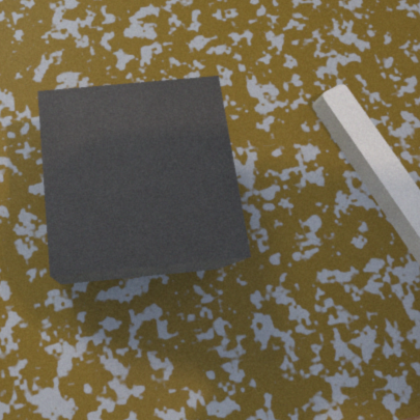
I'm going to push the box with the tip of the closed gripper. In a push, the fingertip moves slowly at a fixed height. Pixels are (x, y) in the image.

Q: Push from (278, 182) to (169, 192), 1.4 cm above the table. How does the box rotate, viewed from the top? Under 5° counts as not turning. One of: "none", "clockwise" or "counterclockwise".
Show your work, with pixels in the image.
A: In the image, it goes mostly left.
The center of mass is at (134, 186). Projected to the push's height, it's at (132, 195).
The push's line passes through the center of mass.
Pushing left, through the center of mass, slides it with almost no turn.
Answer: none
